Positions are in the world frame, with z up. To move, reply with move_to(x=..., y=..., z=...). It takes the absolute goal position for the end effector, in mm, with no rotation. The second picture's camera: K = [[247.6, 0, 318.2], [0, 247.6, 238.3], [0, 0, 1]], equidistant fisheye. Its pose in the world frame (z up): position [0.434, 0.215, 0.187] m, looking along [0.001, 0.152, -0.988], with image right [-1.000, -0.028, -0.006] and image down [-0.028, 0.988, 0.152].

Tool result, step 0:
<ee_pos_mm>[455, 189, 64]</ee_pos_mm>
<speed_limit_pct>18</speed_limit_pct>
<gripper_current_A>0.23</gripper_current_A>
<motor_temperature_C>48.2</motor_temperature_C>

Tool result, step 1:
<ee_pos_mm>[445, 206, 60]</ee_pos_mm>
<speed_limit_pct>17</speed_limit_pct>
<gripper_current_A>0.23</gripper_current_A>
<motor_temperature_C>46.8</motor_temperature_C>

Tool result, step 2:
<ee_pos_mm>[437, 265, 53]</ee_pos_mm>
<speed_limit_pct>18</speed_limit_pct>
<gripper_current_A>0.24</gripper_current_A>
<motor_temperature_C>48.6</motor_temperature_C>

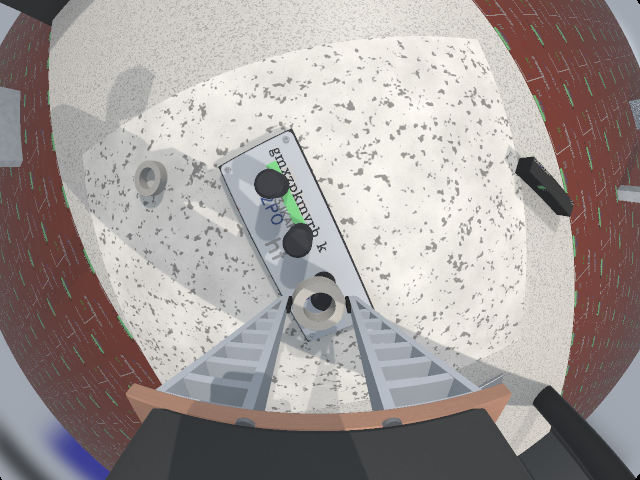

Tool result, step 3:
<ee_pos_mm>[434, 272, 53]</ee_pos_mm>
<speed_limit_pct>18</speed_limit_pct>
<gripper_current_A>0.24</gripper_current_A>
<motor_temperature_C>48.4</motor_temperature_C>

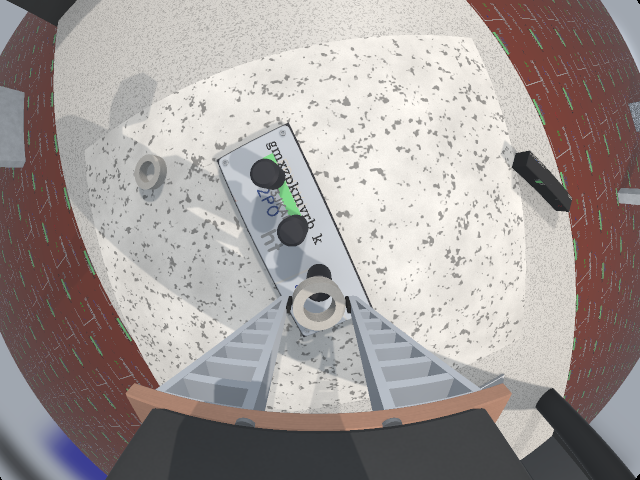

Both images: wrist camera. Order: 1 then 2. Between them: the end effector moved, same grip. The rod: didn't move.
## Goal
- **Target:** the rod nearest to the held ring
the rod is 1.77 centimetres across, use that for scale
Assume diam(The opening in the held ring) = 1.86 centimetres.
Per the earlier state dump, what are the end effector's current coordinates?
[434, 272, 53]
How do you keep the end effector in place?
move_to(x=434, y=272, z=53)
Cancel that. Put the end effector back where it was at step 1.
move_to(x=445, y=206, z=60)
